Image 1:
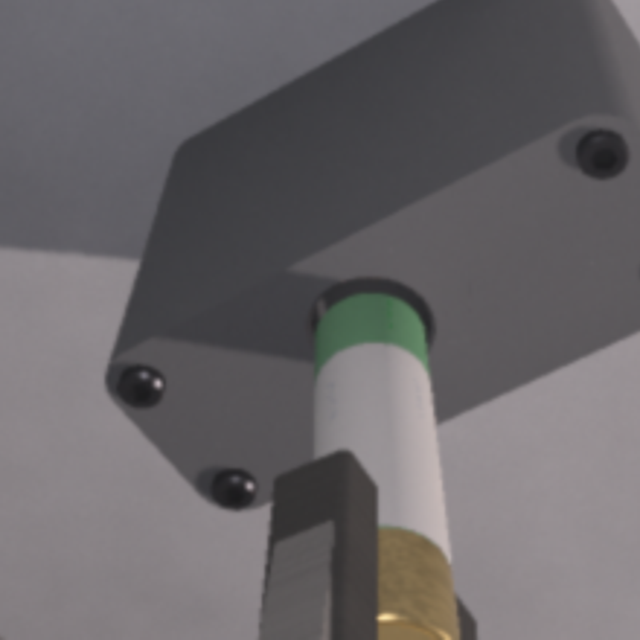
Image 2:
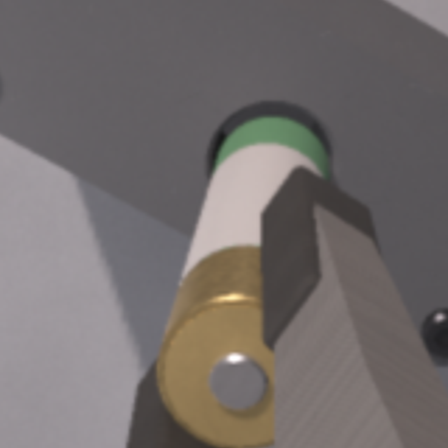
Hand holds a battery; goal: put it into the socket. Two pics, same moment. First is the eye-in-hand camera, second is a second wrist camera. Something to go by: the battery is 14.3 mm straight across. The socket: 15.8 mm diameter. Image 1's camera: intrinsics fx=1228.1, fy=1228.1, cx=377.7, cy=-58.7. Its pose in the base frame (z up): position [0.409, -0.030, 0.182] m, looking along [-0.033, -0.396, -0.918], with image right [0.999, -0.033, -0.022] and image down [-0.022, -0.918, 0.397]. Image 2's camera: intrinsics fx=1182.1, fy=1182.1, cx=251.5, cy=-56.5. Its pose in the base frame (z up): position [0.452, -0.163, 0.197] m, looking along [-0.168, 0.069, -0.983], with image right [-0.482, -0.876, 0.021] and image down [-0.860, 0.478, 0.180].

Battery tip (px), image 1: [369, 338]
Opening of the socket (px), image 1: [370, 328]
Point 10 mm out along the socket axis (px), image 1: [368, 383]
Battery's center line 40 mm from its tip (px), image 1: [382, 589]
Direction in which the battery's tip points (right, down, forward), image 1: [-0.04, -0.32, 0.95]
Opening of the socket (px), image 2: [272, 164]
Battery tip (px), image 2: [273, 170]
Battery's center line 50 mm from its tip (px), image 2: [239, 376]
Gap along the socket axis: 1.8 mm
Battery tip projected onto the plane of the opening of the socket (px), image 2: [272, 165]
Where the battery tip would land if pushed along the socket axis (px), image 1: [370, 328]
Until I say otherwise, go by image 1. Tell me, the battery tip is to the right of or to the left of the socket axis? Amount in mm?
Left, 0.1 mm
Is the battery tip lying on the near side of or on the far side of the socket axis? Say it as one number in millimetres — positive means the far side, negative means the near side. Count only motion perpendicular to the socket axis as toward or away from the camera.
0.0
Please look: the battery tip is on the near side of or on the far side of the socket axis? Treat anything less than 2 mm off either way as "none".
none
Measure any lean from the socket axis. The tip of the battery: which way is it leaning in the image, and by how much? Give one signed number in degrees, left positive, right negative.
3°
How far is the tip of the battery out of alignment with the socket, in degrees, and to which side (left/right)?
3 degrees, left
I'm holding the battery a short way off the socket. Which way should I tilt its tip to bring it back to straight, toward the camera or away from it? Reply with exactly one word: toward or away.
toward
